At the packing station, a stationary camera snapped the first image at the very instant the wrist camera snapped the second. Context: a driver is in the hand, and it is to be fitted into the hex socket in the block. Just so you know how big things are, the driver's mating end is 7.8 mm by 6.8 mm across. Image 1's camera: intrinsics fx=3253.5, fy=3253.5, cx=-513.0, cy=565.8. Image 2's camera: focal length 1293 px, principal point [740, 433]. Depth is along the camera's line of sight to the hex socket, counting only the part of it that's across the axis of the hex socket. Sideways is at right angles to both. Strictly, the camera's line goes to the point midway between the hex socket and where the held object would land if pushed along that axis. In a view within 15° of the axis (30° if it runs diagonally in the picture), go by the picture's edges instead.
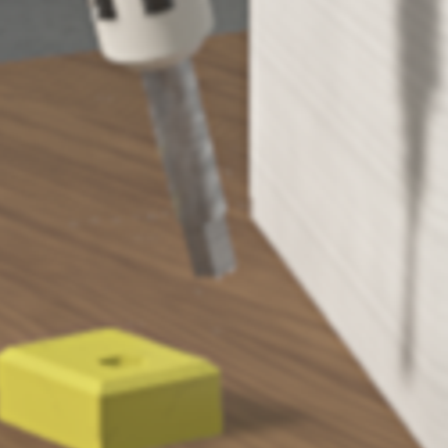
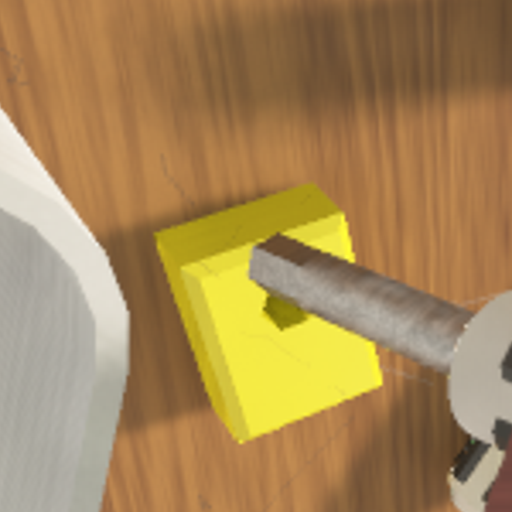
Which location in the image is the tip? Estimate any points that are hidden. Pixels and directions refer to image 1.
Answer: [214, 269]
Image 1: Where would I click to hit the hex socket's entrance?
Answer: [121, 361]
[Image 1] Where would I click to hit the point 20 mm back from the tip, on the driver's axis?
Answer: [187, 158]
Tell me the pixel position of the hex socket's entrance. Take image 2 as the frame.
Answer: [289, 305]
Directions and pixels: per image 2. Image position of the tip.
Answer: [270, 261]
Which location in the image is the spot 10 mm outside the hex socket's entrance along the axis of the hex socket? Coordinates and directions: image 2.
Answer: [317, 338]
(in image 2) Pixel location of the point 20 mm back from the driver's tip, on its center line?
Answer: [378, 308]
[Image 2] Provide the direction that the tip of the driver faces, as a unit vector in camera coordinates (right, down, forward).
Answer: [-0.81, -0.34, 0.49]
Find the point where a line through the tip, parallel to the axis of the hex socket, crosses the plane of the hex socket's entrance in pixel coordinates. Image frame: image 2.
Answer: [217, 202]
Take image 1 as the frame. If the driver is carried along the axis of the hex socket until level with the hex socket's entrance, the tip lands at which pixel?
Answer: [215, 378]
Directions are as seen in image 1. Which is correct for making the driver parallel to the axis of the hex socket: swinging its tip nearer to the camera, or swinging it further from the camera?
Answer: nearer
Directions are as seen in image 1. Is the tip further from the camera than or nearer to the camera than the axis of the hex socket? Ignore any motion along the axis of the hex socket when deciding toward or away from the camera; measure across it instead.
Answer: nearer
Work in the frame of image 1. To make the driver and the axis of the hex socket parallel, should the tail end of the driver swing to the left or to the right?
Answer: right
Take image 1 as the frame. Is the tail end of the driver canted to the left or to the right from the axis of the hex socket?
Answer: left
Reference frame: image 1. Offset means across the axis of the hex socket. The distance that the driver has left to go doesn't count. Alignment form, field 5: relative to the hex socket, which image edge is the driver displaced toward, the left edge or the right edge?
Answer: Right edge
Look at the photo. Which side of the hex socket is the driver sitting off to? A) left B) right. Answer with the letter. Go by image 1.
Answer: B
